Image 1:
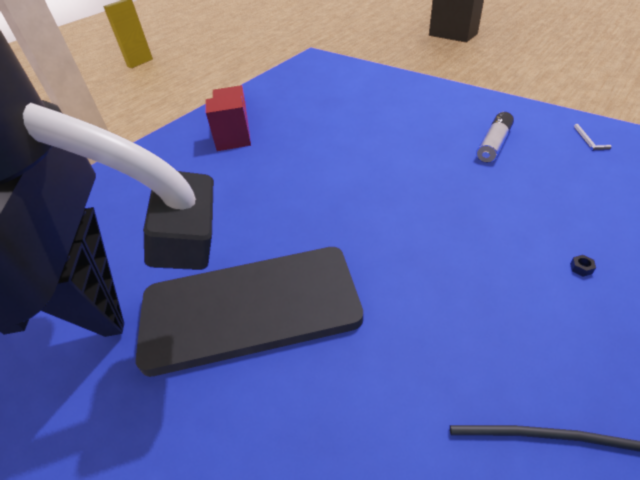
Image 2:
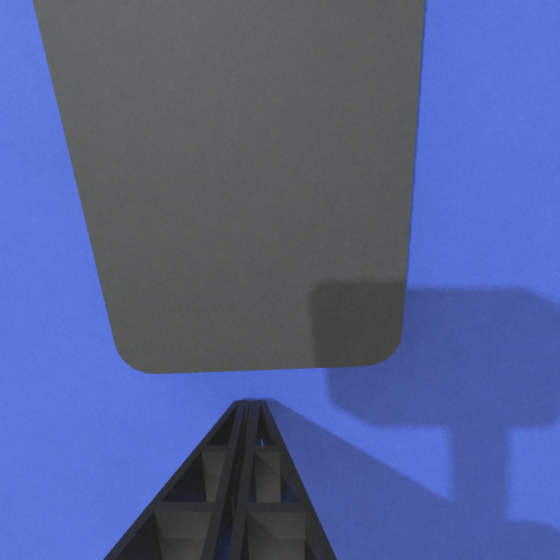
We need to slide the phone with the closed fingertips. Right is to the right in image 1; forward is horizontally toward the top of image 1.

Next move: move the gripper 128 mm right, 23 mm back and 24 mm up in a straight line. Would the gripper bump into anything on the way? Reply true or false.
true
